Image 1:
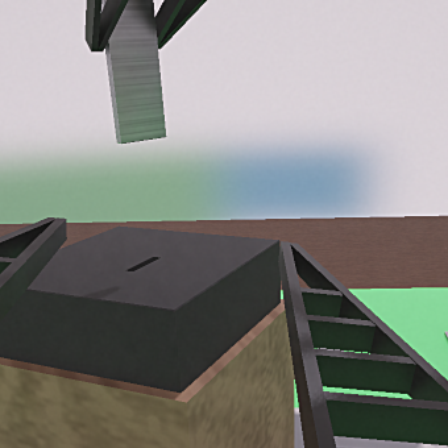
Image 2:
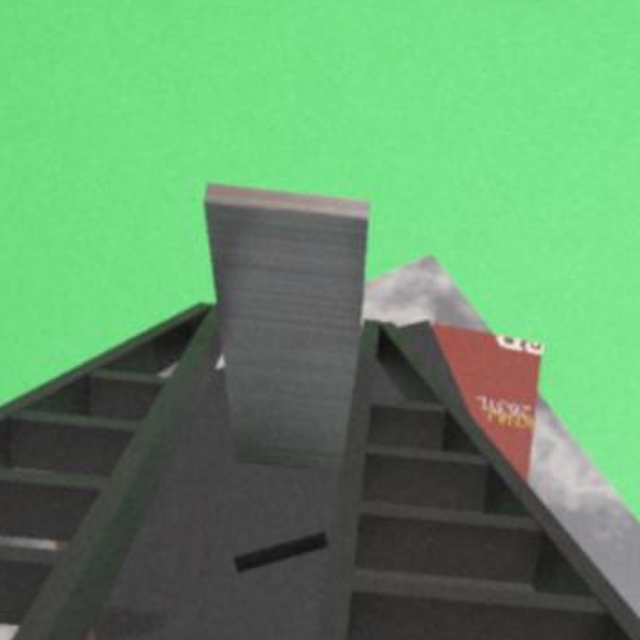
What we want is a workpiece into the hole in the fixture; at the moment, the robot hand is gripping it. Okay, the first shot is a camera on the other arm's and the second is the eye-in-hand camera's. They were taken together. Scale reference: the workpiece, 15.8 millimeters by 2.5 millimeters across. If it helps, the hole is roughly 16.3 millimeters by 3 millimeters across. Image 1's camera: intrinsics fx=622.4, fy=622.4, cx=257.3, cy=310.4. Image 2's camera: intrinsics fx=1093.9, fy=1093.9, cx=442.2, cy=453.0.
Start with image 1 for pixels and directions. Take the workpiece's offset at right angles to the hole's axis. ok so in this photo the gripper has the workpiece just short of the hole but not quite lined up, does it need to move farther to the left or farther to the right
farther to the left
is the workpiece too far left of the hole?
no
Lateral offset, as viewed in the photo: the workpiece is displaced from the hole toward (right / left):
Right
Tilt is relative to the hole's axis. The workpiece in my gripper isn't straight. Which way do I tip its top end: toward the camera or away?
Away from the camera.
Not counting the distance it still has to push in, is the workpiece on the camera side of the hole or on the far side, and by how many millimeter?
On the camera side, 1.6 mm.
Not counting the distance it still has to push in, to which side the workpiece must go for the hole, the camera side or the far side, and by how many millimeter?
To the far side, 1.6 mm.
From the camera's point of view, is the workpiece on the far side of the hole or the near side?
The near side
